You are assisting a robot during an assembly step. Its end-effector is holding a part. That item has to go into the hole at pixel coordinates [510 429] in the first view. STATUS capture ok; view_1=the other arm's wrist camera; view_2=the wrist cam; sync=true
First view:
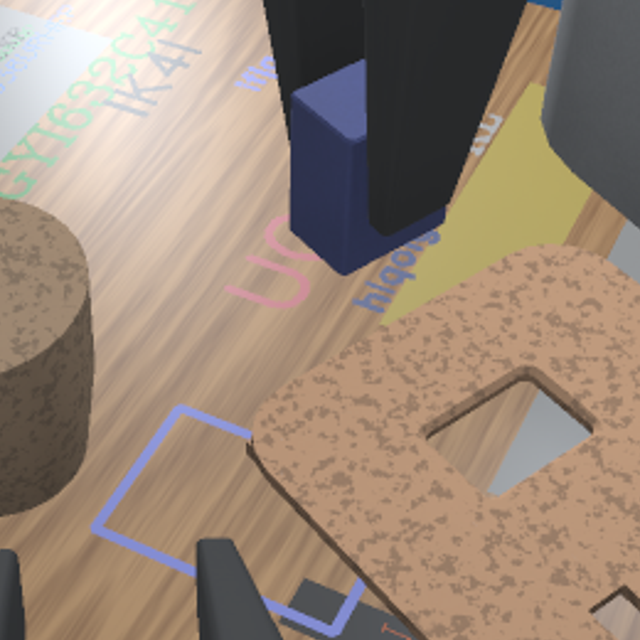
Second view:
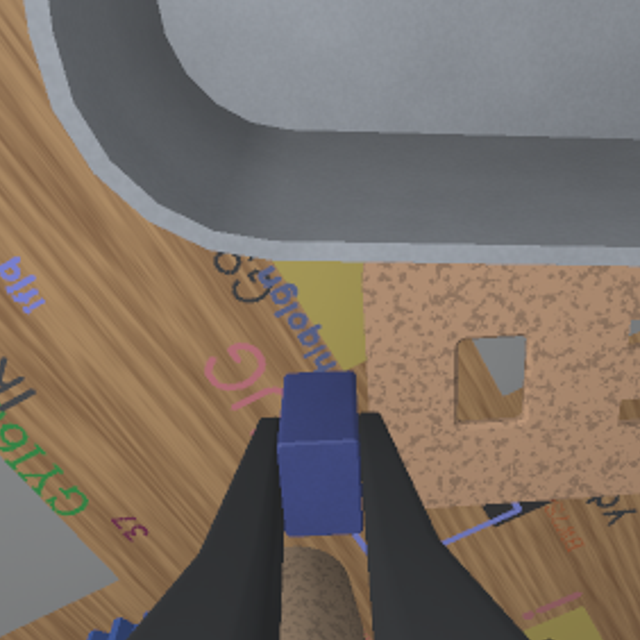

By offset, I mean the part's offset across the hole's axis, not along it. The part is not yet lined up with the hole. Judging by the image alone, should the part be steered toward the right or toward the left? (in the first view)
Toward the right
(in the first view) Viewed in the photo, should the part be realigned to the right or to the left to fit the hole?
Right
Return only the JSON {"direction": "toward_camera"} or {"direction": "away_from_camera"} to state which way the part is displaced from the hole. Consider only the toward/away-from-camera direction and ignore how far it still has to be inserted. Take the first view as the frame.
{"direction": "away_from_camera"}
